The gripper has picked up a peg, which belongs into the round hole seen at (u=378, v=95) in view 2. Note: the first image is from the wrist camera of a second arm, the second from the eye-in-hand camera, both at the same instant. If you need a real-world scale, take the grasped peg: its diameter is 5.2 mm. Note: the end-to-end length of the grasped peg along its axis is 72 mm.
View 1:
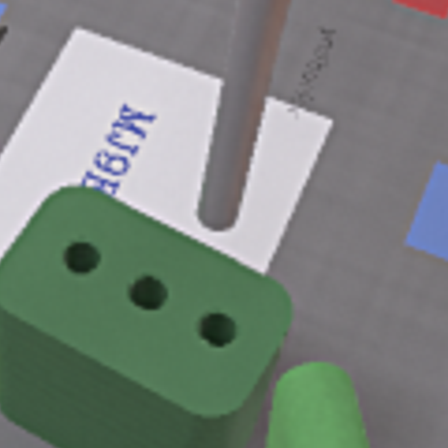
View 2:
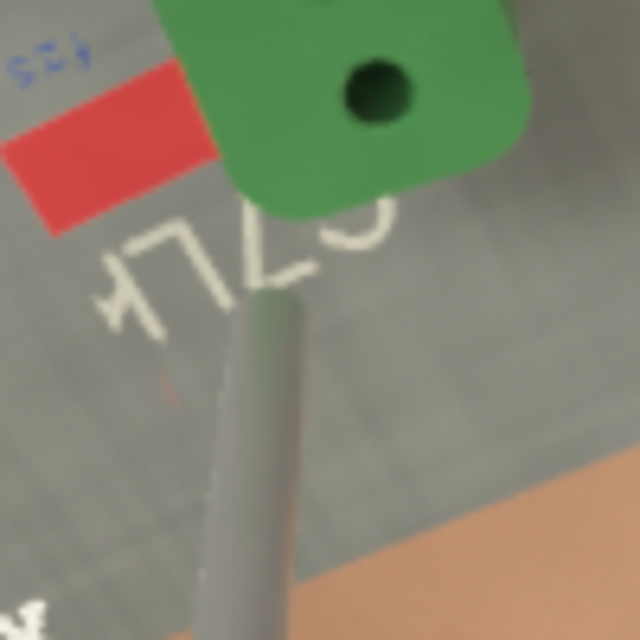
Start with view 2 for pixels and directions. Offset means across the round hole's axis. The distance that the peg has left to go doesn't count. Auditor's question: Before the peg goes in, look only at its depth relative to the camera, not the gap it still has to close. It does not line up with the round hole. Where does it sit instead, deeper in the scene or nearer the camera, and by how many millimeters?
Deeper in the scene, 1.0 mm
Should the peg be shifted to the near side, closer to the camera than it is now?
Yes
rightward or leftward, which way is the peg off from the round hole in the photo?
leftward
